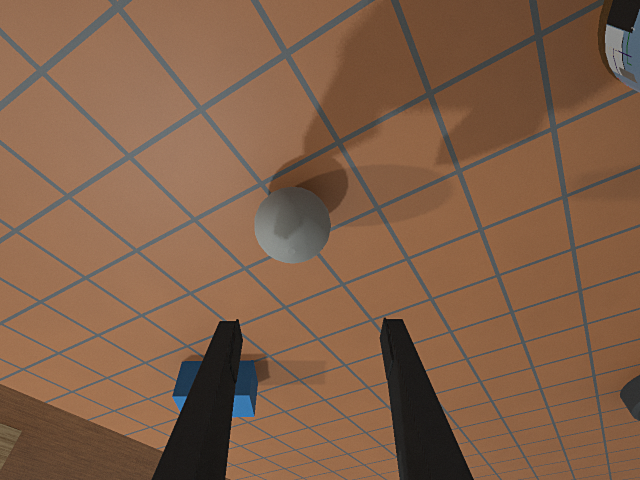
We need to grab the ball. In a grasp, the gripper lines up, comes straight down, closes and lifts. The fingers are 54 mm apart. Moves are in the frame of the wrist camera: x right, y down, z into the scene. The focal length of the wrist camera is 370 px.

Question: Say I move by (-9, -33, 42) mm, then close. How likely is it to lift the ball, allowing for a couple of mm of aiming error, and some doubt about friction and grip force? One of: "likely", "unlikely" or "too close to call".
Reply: likely

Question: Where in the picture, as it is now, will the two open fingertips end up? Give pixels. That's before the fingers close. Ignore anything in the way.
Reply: (240, 241) and (349, 241)

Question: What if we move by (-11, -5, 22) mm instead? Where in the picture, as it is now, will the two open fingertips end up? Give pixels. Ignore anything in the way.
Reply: (227, 306) and (349, 304)

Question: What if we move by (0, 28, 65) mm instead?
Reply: (265, 352) and (362, 350)

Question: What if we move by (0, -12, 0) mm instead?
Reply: (240, 298) and (381, 296)

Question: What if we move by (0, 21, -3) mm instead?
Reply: (239, 388) and (382, 385)
